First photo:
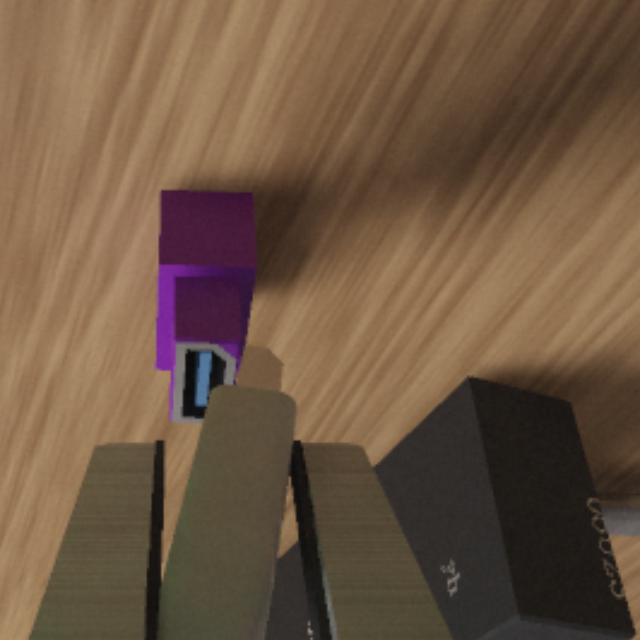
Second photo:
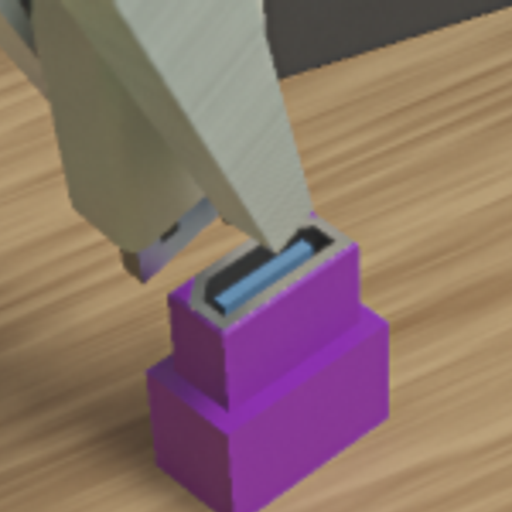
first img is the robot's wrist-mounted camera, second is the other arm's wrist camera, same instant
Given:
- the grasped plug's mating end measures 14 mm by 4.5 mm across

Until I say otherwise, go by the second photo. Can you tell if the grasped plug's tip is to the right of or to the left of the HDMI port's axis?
Left

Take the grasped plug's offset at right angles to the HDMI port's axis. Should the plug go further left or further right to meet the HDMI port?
right

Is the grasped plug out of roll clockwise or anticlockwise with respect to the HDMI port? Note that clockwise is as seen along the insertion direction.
Anticlockwise

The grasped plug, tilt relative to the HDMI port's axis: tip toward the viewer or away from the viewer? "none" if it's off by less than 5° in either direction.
Away

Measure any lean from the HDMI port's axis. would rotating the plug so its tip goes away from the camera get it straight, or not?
no

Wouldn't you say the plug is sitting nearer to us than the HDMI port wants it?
No

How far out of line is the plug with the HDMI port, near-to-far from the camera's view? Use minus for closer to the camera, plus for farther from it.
+2 mm

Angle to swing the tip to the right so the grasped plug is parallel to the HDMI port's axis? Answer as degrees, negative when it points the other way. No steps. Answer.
-1

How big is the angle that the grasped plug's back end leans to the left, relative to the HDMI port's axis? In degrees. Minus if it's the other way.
1
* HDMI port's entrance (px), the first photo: (203, 385)
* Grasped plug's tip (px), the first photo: (261, 391)
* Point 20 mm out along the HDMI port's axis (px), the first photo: (204, 533)
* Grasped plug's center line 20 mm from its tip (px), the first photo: (234, 523)
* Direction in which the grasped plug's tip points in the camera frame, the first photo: [0.19, -0.63, 0.75]
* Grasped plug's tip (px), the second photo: (179, 223)
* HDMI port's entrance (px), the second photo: (263, 266)
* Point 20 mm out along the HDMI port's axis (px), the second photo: (253, 86)
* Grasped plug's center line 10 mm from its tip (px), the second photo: (170, 158)
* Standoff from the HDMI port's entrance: 4 mm
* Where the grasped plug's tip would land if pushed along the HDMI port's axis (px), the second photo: (182, 255)
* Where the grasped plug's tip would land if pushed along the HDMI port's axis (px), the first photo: (259, 365)
